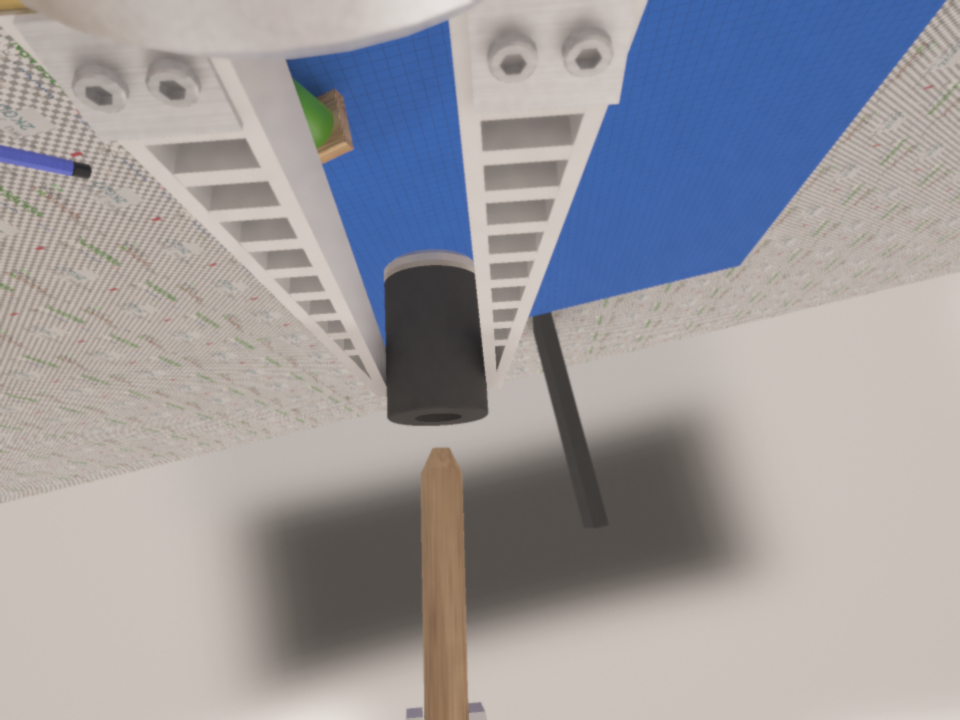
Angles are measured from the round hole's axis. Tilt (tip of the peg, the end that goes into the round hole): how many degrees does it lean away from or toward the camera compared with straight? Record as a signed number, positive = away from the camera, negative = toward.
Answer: -3°
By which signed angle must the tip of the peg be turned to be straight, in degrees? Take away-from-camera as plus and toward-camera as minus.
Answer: +3°
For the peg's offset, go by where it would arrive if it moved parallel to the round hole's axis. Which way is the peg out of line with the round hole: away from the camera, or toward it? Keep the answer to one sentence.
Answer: It is out of line toward the camera.
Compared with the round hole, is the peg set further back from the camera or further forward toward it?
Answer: Further forward
